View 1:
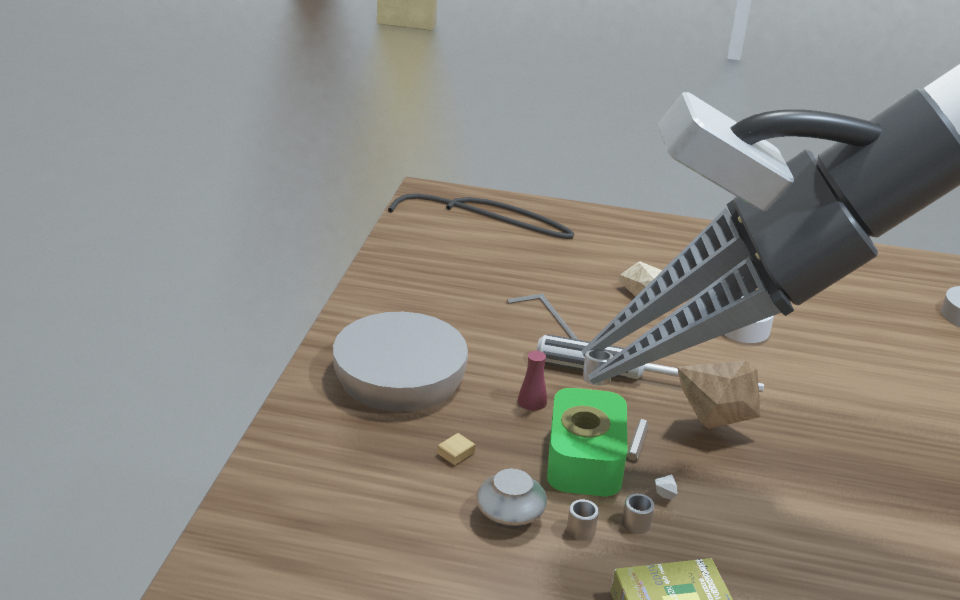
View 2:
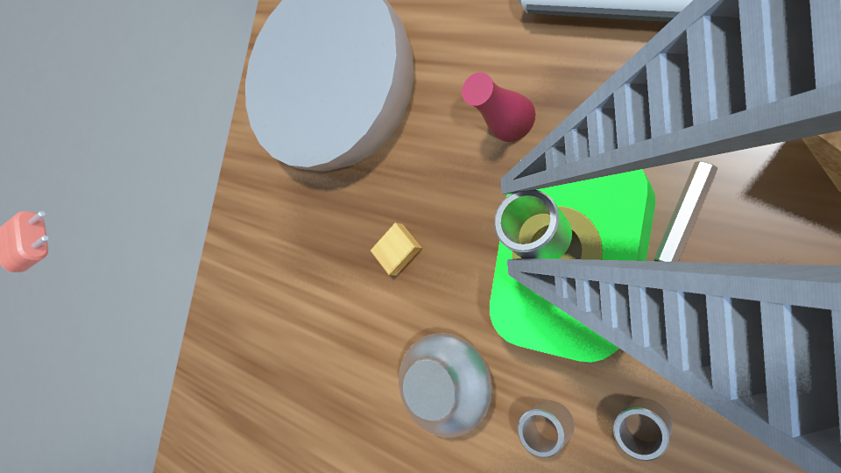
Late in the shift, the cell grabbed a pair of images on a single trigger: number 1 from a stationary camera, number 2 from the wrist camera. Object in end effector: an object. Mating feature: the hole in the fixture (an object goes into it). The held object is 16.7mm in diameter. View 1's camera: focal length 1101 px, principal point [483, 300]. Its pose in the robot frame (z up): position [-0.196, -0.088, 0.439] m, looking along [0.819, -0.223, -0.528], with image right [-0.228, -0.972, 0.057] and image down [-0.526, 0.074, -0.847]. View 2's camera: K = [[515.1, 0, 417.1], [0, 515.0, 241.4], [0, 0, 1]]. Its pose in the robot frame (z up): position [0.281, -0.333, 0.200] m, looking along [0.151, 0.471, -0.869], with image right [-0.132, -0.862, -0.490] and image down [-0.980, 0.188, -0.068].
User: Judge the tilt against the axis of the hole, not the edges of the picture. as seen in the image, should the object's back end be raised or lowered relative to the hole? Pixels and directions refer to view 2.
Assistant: it should be lowered.
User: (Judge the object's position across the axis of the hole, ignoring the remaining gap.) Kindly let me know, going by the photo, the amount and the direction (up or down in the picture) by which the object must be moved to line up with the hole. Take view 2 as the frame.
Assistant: Down, 2.5 mm
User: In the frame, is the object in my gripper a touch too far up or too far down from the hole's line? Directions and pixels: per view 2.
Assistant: up
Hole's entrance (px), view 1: [585, 420]
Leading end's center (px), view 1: [596, 379]
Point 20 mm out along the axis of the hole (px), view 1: [589, 393]
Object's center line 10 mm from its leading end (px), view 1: [598, 364]
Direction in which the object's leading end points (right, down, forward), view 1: [-0.06, 0.93, 0.37]
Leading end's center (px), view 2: [541, 235]
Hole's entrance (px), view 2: [554, 250]
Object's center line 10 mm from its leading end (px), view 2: [531, 226]
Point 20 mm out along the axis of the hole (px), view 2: [537, 246]
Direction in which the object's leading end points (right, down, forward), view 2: [0.46, 0.24, 0.85]
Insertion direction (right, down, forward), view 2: [0.49, 0.07, 0.87]
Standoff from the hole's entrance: 2.88 cm
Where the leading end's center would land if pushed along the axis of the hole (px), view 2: [566, 242]
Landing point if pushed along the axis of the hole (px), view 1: [591, 417]
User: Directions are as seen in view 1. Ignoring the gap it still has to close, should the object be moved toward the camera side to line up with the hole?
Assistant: Yes
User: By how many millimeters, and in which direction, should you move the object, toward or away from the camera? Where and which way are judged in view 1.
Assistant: 3.3 mm toward the camera
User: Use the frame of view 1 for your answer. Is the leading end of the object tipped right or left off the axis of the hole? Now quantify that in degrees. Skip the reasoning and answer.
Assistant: Right, 1 degree
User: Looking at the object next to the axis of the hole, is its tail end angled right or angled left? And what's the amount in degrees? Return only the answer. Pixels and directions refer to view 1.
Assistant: Left, 1 degree
